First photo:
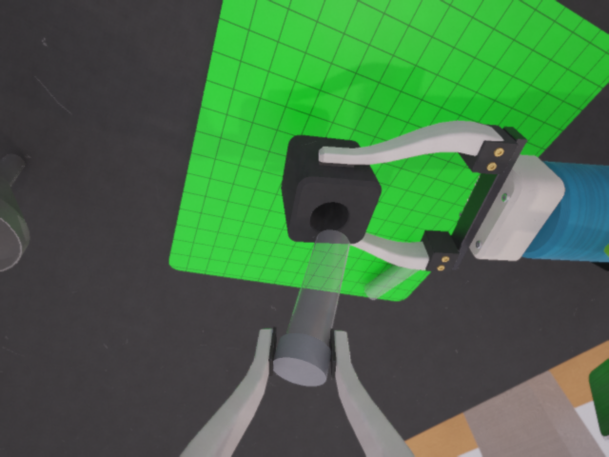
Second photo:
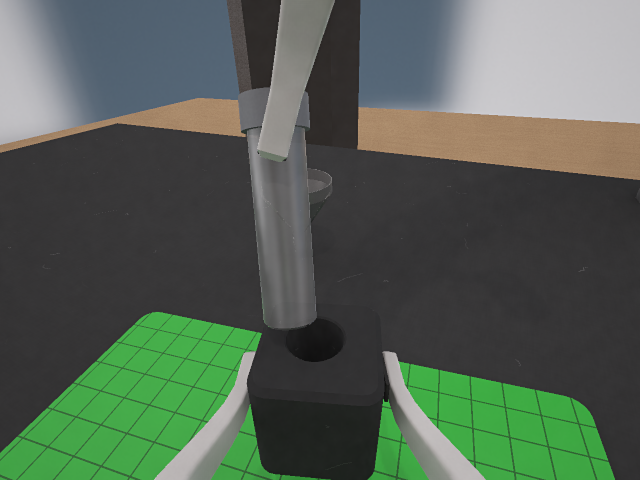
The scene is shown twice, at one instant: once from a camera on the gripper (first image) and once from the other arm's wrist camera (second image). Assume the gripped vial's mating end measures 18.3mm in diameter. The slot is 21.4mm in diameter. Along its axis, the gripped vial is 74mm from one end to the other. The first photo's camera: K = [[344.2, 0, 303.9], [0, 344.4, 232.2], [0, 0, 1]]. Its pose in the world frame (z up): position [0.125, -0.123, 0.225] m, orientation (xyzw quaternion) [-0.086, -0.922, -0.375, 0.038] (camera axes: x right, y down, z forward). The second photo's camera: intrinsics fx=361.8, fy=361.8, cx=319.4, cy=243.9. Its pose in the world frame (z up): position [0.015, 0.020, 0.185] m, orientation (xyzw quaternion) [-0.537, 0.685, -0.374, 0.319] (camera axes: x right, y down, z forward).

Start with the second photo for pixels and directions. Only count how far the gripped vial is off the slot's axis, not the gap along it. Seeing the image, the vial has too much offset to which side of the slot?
The left
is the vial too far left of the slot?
yes
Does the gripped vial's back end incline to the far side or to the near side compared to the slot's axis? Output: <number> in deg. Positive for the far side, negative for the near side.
22
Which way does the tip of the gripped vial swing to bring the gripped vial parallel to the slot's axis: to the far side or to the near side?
Far side
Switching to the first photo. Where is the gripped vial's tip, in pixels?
(333, 241)
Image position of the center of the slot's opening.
(329, 218)
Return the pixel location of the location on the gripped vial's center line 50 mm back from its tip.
(312, 319)
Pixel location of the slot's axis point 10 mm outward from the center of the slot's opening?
(333, 230)
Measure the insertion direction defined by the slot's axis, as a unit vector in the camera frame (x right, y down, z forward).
[-0.14, -0.67, 0.73]
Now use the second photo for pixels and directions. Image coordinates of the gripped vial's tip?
(290, 320)
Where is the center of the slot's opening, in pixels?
(315, 337)
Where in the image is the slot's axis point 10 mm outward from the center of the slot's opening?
(314, 316)
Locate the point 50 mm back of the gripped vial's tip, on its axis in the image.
(279, 174)
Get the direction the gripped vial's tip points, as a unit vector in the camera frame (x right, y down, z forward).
[0.06, 0.98, 0.17]
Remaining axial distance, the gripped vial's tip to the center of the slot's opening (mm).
9.2 mm
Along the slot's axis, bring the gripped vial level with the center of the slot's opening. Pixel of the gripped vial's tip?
(291, 339)
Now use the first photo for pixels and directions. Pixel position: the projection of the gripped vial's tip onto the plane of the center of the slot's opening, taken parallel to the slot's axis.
(329, 230)
